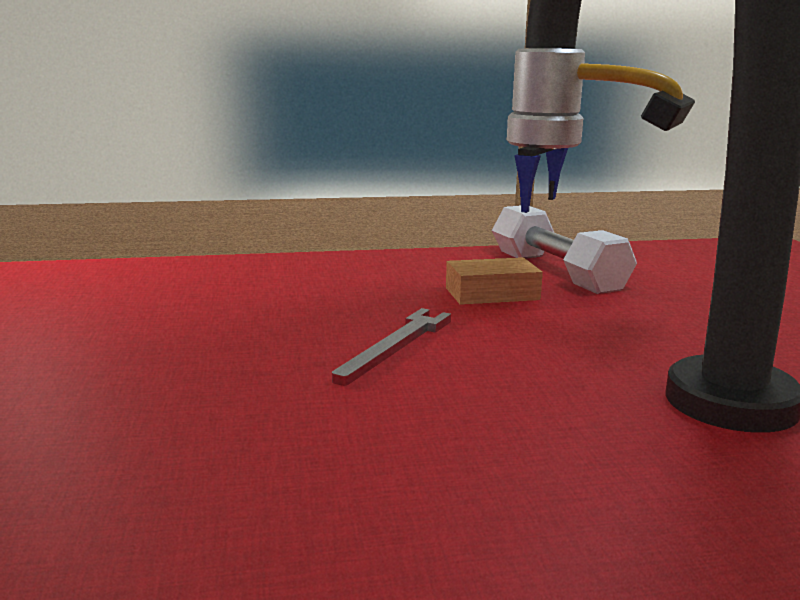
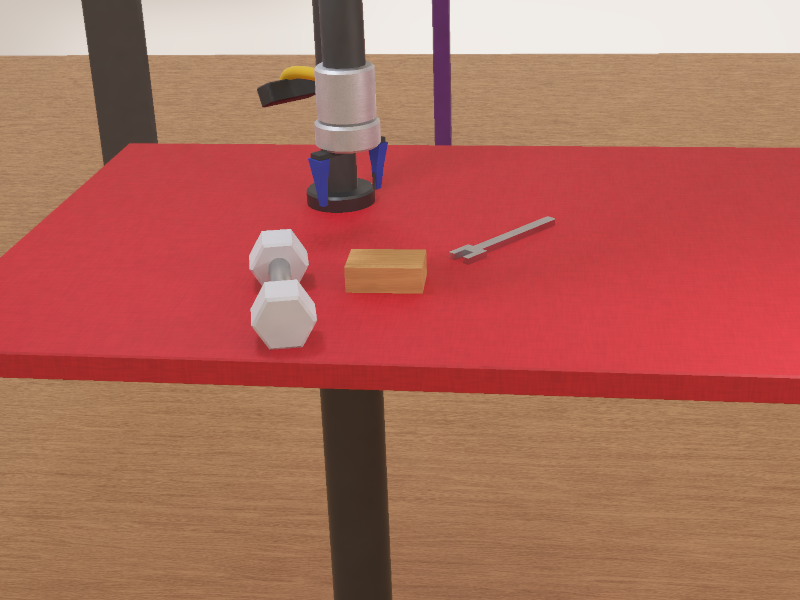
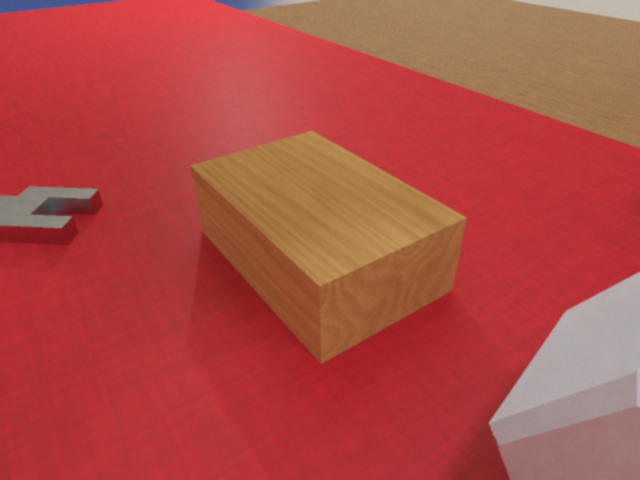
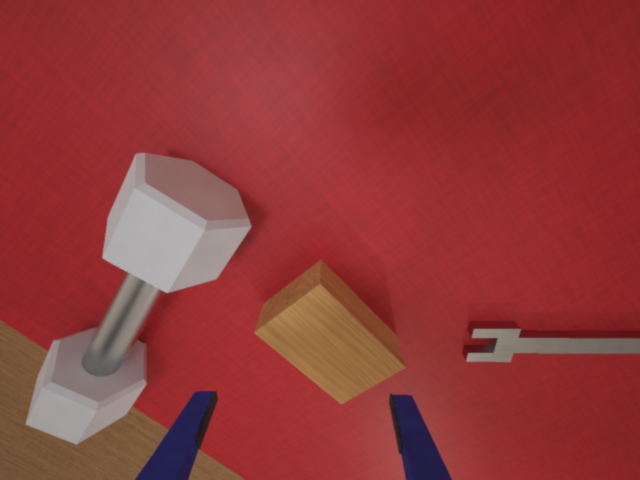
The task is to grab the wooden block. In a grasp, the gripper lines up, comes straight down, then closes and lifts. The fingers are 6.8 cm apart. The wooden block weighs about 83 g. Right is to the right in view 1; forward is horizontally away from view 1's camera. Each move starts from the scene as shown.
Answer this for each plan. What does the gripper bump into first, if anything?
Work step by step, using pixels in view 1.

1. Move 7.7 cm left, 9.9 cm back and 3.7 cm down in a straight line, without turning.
Path of the gripper's tip: (539, 205) to (468, 268)
Height above the table: 9.5 cm to 5.8 cm
Nothing is in the way.
Answer: Nothing

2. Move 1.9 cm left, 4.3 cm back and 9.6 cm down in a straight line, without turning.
Path of the gripper's tip: (539, 205) to (520, 312)
Height above the table: 9.5 cm to -0.1 cm
After 7.3 cm, a finger hits the wooden block at (539, 269).
Answer: The wooden block
